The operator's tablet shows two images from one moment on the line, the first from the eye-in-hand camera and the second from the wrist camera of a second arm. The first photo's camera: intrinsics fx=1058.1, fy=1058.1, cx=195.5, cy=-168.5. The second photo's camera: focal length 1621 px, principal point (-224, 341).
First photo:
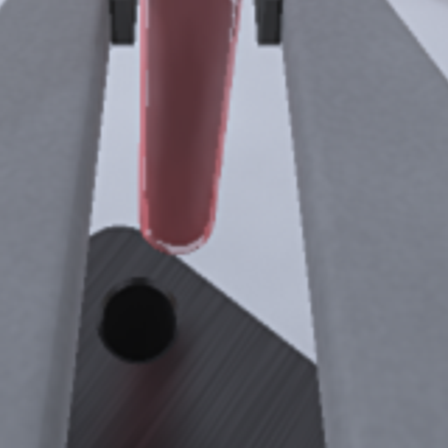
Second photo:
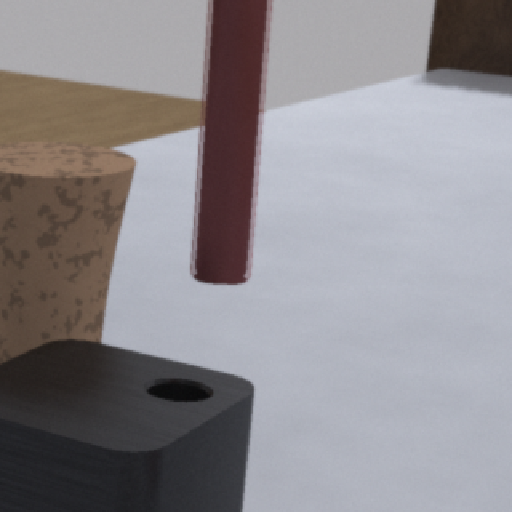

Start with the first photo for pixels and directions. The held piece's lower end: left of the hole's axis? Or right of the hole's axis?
right
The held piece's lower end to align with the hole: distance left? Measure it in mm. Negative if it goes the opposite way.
4.2
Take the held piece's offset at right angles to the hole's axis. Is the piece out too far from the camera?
Yes
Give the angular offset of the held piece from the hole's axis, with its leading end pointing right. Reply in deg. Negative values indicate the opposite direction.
2
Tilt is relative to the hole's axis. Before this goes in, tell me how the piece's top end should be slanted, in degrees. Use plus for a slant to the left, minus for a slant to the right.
-2°
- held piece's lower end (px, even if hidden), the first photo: (176, 219)
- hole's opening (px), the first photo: (139, 319)
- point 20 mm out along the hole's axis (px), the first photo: (143, 269)
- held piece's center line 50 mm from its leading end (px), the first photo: (189, 35)
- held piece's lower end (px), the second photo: (220, 278)
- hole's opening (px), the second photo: (178, 389)
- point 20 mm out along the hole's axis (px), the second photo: (186, 297)
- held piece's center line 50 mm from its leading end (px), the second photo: (238, 23)
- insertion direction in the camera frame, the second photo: [0.00, 0.95, 0.32]
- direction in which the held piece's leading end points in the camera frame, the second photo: [0.01, 0.96, 0.29]
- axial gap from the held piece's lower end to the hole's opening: 25.5 mm
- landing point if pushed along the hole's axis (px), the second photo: (209, 398)
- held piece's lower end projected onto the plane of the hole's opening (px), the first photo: (167, 287)
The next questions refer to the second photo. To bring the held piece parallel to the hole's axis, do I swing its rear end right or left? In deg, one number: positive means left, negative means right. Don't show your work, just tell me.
-1
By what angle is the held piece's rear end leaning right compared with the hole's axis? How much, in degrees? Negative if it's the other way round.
-1
